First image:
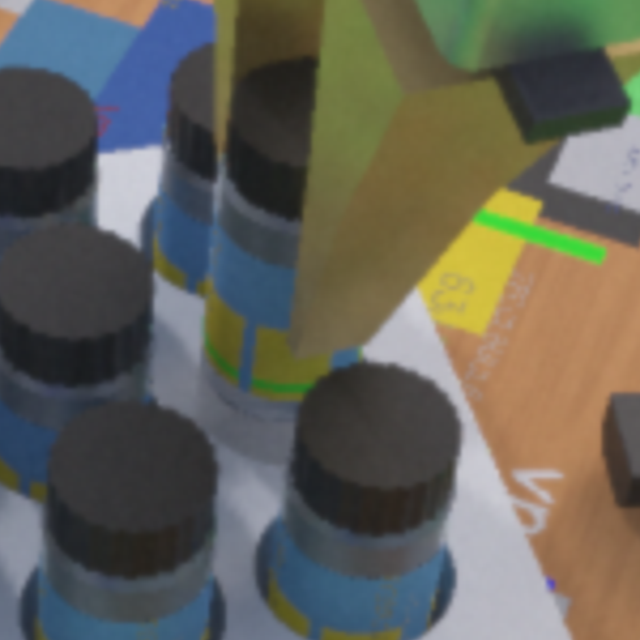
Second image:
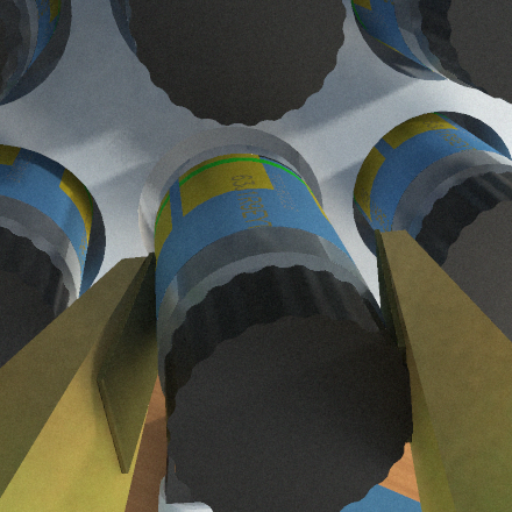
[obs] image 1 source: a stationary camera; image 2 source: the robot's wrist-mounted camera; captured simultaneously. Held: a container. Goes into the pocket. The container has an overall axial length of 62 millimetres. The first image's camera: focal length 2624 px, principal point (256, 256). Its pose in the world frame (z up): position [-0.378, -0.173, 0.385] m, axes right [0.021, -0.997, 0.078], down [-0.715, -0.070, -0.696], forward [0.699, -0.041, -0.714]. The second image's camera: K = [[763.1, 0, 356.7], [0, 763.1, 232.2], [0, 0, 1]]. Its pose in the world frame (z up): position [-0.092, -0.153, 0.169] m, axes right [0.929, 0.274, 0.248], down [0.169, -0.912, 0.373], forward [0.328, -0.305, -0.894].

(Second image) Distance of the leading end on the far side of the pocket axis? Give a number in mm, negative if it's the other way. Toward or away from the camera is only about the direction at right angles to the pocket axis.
-2.5
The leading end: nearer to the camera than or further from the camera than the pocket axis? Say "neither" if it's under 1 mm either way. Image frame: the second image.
nearer
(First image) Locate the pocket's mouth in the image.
(288, 393)
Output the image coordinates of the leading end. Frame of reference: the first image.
(278, 369)
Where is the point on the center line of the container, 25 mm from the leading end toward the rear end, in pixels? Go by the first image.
(291, 271)
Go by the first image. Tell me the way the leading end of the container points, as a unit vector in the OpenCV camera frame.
[-0.08, 0.70, 0.71]
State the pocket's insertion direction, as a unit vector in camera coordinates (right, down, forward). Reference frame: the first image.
[-0.08, 0.70, 0.71]
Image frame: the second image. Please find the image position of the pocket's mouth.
(233, 216)
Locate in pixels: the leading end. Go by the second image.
(235, 217)
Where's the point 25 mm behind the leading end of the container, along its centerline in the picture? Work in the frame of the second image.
(252, 277)
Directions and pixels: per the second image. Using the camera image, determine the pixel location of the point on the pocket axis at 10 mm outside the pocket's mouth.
(239, 236)
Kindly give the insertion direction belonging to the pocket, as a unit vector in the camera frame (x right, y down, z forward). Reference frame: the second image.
[-0.25, -0.37, 0.89]
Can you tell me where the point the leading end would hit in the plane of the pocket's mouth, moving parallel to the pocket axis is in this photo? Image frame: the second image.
(231, 203)
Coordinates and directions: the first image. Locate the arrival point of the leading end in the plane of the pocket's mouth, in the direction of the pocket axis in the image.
(275, 396)
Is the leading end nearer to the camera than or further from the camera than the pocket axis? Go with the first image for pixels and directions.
nearer
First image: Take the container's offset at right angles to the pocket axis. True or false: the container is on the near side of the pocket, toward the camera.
True
